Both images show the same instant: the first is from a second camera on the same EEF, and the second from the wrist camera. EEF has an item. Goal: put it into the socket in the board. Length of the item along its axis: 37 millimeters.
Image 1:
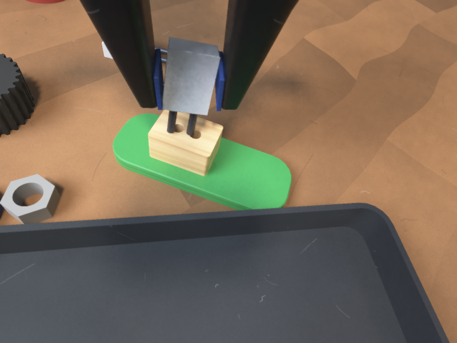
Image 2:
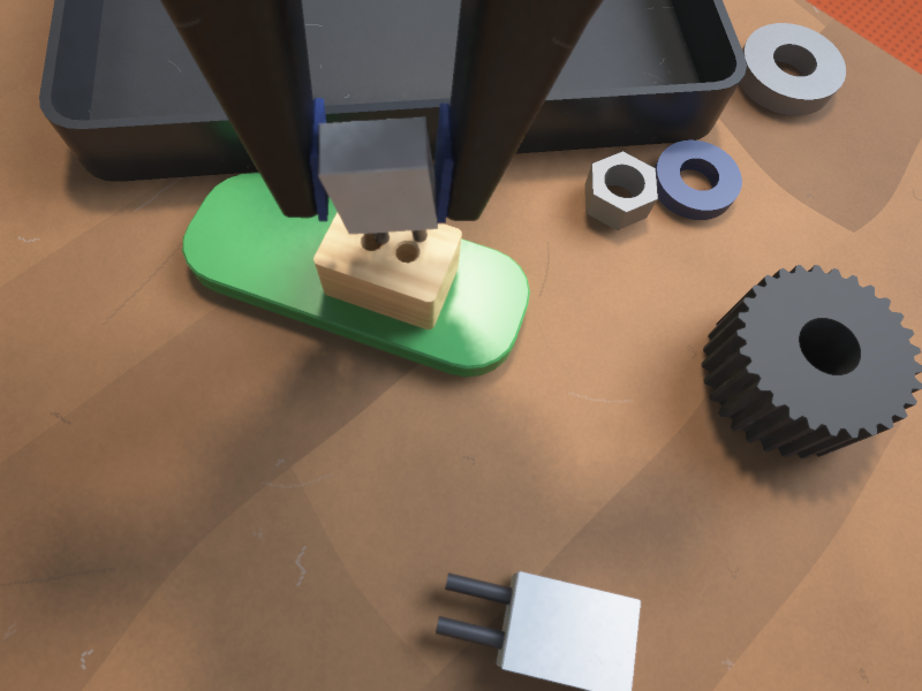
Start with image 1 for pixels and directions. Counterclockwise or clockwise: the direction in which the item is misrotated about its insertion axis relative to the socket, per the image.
counterclockwise
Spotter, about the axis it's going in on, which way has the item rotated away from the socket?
Counterclockwise
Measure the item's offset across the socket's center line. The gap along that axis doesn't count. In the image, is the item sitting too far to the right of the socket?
No
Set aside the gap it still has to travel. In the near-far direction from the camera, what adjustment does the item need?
Move it farther from the camera.
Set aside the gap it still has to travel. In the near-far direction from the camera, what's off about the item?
It's too near the camera.
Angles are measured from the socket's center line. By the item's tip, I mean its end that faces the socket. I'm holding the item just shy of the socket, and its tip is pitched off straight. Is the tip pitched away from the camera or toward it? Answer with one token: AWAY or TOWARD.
TOWARD
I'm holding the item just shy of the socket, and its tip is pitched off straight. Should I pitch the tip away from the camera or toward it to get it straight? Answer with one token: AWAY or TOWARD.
AWAY
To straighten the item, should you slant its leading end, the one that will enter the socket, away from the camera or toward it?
away
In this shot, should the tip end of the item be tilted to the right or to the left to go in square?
It should be tilted to the right.
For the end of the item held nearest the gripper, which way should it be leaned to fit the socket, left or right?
left
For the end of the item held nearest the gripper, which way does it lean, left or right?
right
